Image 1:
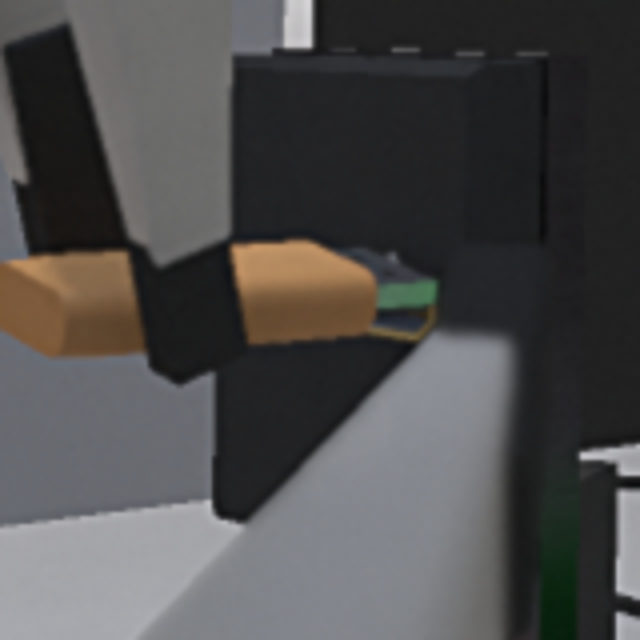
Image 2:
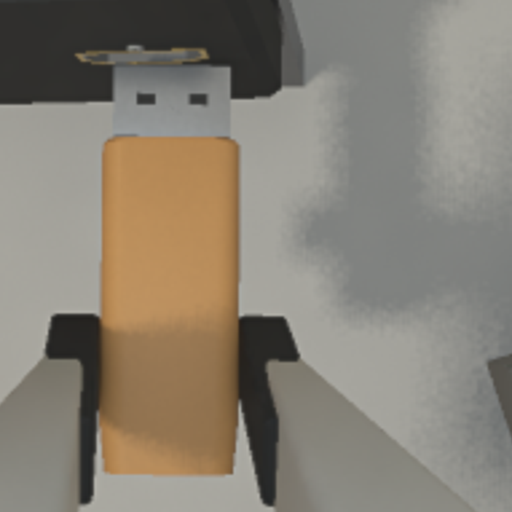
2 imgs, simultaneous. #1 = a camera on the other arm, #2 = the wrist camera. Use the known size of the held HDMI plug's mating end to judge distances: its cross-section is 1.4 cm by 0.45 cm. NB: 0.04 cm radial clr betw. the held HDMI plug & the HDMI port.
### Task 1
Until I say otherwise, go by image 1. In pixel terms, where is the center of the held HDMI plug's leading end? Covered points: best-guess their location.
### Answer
(399, 283)
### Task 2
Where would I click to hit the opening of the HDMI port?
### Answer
(391, 308)
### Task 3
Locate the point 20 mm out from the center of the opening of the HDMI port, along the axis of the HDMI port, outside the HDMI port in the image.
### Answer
(250, 319)
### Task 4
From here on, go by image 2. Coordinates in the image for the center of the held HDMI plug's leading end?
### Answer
(171, 67)
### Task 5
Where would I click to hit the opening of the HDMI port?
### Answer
(143, 57)
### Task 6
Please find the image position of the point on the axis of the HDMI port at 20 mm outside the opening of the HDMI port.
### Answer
(141, 217)
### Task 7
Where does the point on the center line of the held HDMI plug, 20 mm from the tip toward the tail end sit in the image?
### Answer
(170, 232)
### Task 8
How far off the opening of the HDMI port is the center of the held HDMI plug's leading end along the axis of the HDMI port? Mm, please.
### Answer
2.2 mm
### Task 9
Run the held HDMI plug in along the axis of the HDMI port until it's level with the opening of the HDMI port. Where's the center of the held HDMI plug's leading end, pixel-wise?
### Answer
(171, 50)
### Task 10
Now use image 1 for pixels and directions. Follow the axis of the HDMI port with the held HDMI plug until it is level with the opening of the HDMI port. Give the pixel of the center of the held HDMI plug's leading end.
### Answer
(413, 282)
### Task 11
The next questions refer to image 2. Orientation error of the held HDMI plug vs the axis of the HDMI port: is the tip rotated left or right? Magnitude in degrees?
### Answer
0 deg
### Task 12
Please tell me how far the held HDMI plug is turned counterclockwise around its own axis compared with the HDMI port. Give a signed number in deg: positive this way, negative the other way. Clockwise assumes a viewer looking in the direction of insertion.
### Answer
-11
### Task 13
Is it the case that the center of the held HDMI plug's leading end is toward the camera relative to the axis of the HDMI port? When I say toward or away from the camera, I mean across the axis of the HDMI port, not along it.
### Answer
yes
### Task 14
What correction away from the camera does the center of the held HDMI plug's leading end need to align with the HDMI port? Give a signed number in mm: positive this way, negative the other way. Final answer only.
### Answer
+4.1
